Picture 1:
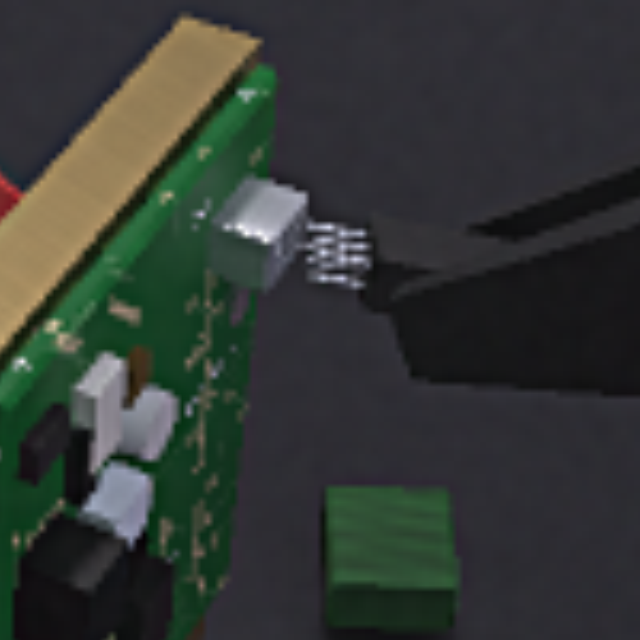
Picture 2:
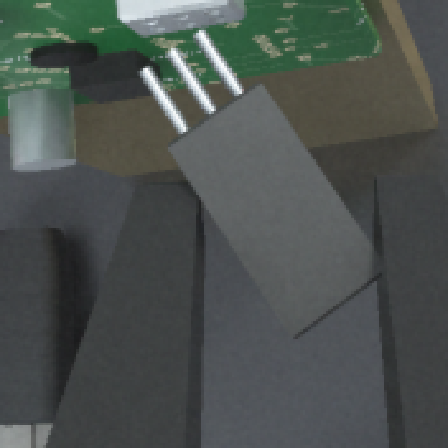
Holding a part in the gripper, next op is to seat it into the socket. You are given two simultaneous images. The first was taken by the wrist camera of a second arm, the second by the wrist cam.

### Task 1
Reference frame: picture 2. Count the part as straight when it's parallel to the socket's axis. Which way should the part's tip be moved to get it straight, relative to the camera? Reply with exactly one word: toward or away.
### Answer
away

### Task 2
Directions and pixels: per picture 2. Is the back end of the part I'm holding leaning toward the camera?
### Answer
No.

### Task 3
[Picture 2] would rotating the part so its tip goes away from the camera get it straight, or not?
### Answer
yes

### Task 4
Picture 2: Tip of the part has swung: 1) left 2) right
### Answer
1

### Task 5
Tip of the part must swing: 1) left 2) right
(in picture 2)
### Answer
2

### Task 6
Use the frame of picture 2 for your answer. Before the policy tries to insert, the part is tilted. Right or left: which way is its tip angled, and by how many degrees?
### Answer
Left, 28 degrees

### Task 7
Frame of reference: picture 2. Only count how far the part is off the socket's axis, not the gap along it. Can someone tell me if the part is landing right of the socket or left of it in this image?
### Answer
It's landing left of it.

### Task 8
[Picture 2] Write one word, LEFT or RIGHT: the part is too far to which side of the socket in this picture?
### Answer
LEFT
